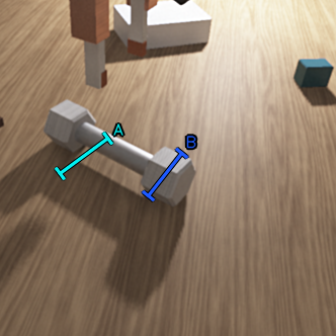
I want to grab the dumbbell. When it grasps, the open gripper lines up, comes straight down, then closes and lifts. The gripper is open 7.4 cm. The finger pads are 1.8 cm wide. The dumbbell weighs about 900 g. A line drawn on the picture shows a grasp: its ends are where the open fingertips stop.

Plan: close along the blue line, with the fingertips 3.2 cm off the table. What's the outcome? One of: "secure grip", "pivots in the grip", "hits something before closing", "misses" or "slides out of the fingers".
slides out of the fingers
